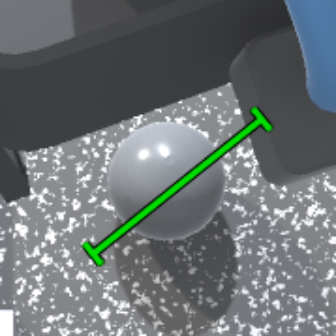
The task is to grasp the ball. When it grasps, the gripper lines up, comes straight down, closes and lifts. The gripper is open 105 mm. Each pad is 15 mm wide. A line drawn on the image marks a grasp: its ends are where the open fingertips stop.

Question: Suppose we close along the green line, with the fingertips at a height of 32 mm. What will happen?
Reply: It's held firmly, and lifts cleanly.
